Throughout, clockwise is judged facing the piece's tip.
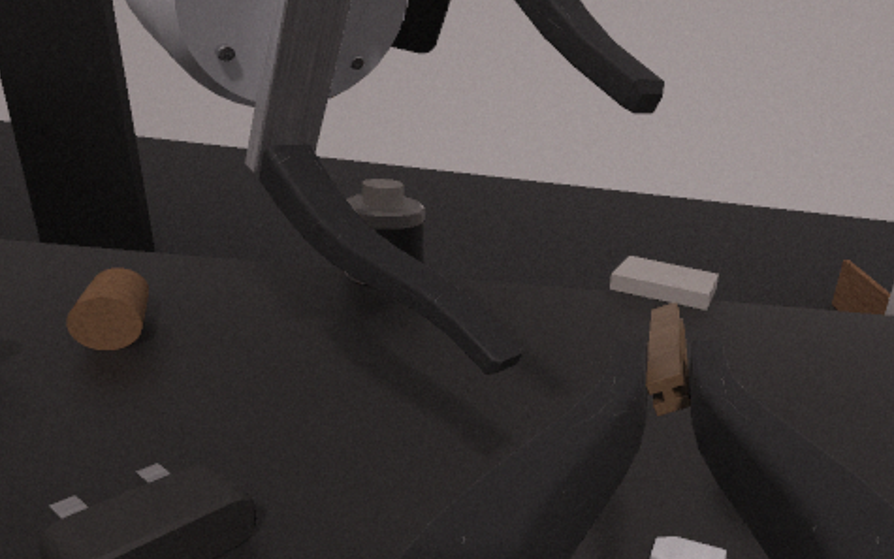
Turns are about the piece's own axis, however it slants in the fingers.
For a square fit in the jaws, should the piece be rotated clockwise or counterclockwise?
Counterclockwise
